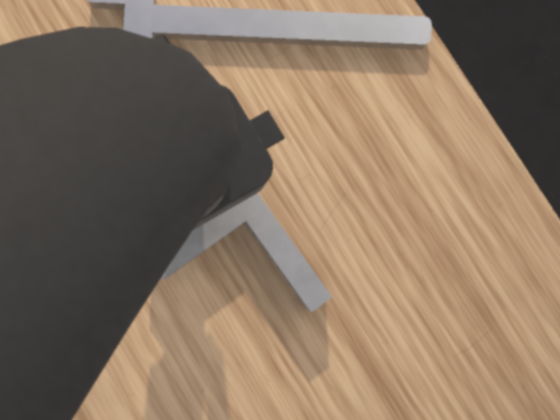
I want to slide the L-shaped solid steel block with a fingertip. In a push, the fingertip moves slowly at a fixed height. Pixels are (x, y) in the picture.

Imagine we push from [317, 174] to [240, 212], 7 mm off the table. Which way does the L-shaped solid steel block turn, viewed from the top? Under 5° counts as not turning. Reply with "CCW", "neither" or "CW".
CCW
